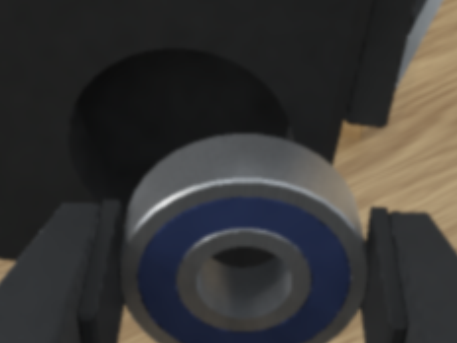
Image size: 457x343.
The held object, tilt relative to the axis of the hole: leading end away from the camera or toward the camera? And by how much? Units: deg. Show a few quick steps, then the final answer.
If it were straight, the held object would be seen about 41° from end-on
It's seen about 38° from end-on
Its tail end leans 41 - 38 = 3° toward the camera, so its leading end points away from the camera
Final answer: away, 3°

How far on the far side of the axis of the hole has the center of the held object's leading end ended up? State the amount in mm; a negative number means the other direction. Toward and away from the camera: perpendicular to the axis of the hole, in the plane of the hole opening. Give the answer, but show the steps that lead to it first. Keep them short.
Leading end at (242, 233), hole at (180, 148)
Gap along the axis ≈ 11.5 mm
Pushed straight in, it lands at (244, 180)
Its miss has a component of 26.8 px away from the camera
Scale that way ≈ 5.78 px/mm
Offset = 26.8 / 5.78 = 4.6 mm
Final answer: 4.6

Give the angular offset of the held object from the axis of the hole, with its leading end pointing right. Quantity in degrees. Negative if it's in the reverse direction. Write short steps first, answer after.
Leading end at (242, 233)
10 mm back along its center line: (244, 284)
If it were straight, that would be at (241, 287)
The difference has a component of 2.5 px right
At about 8.23 px/mm, that's 2.5 / 8.23 = 0.3 mm
Its tail end leans asin(0.3 / 10) = 2° that way, so its leading end points left
Final answer: -2

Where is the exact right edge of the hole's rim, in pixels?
(292, 157)

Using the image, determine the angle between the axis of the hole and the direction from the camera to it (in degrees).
35°

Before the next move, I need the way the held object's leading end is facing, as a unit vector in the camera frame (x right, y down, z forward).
[-0.01, -0.58, 0.81]
